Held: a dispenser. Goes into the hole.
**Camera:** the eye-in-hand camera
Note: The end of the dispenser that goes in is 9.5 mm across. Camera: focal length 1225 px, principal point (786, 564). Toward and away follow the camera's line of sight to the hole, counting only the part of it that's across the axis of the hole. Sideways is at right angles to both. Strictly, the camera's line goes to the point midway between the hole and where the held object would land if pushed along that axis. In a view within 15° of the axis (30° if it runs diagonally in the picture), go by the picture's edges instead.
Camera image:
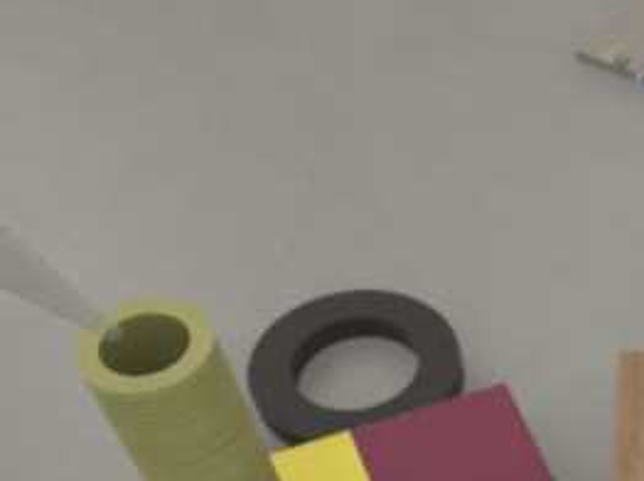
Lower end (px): (114, 333)
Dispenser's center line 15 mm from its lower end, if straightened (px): (60, 234)
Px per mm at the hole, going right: 8.7
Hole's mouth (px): (144, 344)
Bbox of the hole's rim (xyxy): [98, 313, 190, 376]

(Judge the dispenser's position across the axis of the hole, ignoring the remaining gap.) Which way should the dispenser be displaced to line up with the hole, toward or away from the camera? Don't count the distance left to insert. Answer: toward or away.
away

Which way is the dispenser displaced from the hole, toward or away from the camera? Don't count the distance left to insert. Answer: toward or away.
toward

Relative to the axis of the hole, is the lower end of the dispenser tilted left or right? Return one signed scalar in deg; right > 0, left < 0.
+15

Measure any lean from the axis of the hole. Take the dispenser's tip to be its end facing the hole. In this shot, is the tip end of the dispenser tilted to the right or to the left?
It's tilted to the right.
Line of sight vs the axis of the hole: 48°
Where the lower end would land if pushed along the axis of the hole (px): (132, 367)

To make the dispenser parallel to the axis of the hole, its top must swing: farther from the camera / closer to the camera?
Farther

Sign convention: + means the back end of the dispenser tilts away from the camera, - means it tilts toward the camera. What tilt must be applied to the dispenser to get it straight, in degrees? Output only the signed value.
+21
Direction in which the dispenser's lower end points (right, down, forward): [-0.05, 0.14, 0.99]
